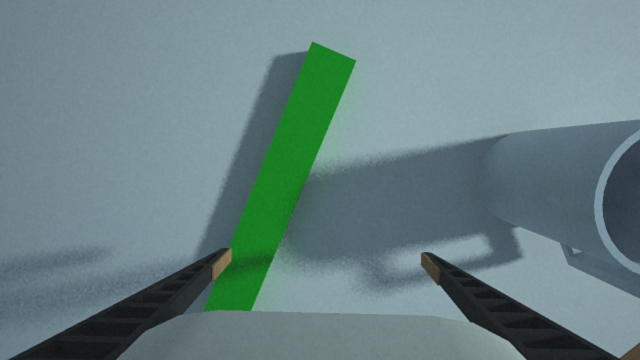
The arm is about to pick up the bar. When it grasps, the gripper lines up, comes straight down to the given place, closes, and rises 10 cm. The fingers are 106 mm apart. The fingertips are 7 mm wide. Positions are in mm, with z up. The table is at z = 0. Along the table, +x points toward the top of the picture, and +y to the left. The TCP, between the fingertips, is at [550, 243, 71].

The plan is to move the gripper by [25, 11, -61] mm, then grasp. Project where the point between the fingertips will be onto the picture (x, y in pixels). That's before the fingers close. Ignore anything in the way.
[311, 196]

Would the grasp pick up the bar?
Yes

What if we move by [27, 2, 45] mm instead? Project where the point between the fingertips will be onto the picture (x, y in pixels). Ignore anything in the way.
[319, 231]

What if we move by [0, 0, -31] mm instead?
[325, 239]
